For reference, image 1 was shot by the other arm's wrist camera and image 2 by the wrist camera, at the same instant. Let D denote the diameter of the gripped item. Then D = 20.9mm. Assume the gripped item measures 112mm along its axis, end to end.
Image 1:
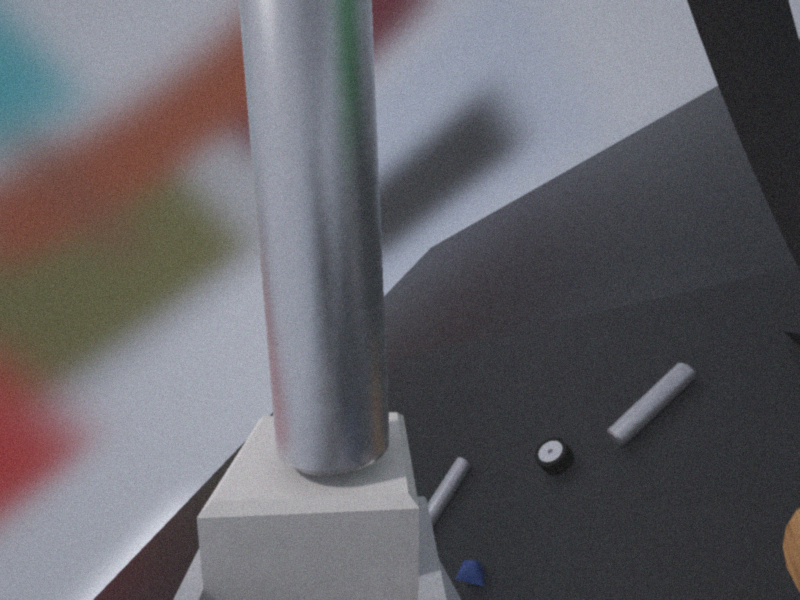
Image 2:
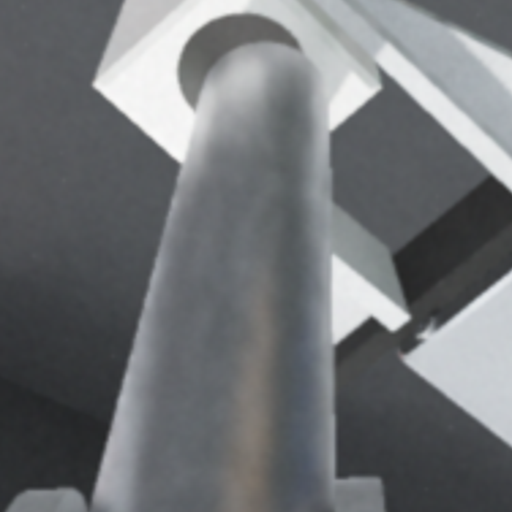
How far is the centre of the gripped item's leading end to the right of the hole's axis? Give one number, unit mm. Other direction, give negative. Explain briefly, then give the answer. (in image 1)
Tip at [334, 450], hole at [335, 442]
Gap along the axis ≈ 1.4 mm
Pushed straight in, it lands at [335, 457]
Its miss has a component of 1.3 px to the left
Scale that way ≈ 5.2 px/mm
Offset = 1.3 / 5.2 = 0.2 mm
Answer: -0.2
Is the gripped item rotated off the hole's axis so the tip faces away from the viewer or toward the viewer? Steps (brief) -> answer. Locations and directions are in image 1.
If it were straight, the gripped item would be seen about 61° from end-on
It's seen about 63° from end-on
Its back end leans 63 - 61 = 2° away from the viewer, so its tip points toward the viewer
Answer: toward
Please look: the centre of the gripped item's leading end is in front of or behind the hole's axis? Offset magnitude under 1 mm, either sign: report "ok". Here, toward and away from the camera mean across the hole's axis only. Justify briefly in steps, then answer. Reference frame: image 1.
Image 1: tip at [334, 450], hole at [335, 442]
Image 2: tip at [266, 96], hole at [242, 73]
Let g be the gap along the axis, d the offset away from image 1's camera, and s the offset to the right in image 1
s ≈ -0.2 mm
In image 1 it looks -1.3 mm out along the axis: 0.88 g + 0.47 d = -1.3
In image 2 it looks 4.1 mm across the axis (right is positive): -0.8 d + 0.61 s = 4.1
Solving: g = 1.3 mm, d = -5.3 mm
Answer: in front
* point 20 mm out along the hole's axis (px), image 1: [333, 347]
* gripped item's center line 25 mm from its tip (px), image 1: [326, 319]
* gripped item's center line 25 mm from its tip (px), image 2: [257, 166]
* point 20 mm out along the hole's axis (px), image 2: [239, 124]
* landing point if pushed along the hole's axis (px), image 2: [265, 93]
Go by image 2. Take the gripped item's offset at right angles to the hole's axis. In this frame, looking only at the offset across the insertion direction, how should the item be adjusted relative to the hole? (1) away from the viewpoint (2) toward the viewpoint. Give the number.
2
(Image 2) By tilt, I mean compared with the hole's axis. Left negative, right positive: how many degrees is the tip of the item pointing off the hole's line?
3°
